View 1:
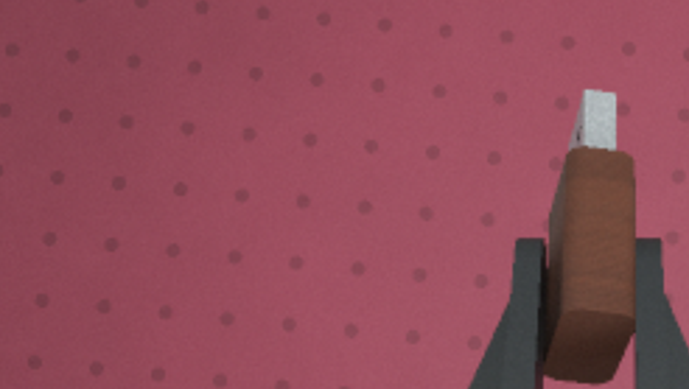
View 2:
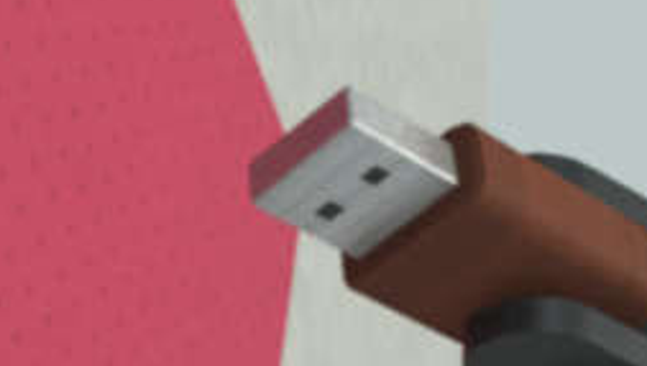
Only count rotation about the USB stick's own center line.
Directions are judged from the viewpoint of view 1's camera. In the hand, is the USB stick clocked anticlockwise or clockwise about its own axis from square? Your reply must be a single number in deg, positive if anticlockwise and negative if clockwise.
-12
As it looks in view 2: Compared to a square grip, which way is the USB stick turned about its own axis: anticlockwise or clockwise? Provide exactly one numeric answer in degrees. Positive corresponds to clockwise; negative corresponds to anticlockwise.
-12
